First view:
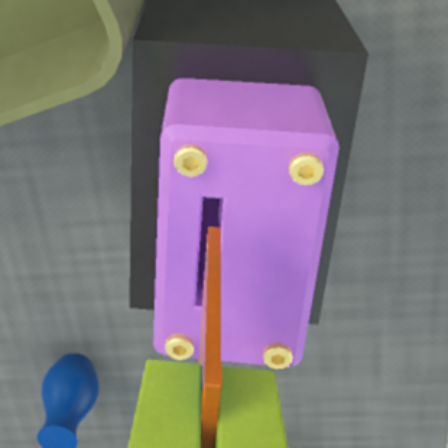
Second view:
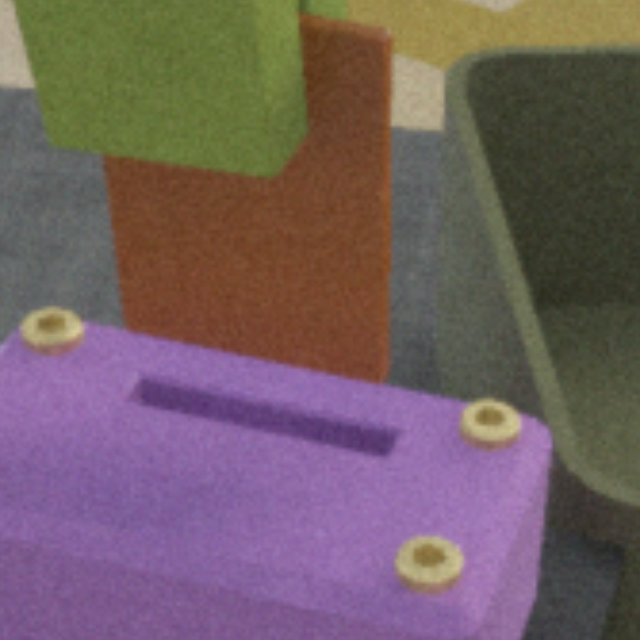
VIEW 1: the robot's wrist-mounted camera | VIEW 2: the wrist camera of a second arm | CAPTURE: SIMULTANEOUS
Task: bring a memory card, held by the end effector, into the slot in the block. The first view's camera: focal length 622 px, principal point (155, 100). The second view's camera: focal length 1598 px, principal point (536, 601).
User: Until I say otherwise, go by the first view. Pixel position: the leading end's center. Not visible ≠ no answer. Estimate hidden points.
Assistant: (209, 282)
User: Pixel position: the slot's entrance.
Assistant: (208, 256)
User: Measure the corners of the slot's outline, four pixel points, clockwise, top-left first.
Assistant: (202, 198), (223, 199), (213, 309), (195, 307)
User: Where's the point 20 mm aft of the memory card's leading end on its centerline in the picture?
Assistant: (208, 375)
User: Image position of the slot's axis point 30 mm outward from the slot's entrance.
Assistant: (205, 391)
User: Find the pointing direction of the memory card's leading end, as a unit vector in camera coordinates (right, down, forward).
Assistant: [0.09, -0.42, 0.90]
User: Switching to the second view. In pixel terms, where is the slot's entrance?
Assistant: (260, 413)
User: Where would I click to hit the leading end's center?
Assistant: (256, 353)
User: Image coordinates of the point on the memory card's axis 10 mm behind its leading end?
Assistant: (250, 257)
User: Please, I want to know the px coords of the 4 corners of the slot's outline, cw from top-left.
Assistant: (139, 374), (399, 430), (387, 454), (123, 397)
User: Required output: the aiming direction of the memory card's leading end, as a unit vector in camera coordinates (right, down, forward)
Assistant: [-0.07, 0.71, 0.70]
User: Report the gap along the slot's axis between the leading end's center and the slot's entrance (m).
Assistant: 0.007
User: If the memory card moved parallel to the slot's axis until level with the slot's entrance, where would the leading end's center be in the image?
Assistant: (260, 416)
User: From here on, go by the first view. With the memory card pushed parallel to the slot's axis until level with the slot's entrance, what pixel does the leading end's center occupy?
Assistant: (210, 256)
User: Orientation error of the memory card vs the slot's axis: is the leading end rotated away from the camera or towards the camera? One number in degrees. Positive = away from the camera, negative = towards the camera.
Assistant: 0.0
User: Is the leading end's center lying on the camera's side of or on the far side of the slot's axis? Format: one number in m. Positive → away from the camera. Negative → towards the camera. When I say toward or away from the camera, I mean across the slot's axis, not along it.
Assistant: 0.000
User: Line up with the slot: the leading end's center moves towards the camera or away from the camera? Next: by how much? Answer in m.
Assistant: 0.000 m
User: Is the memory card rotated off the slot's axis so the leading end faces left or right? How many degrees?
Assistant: 0.0°
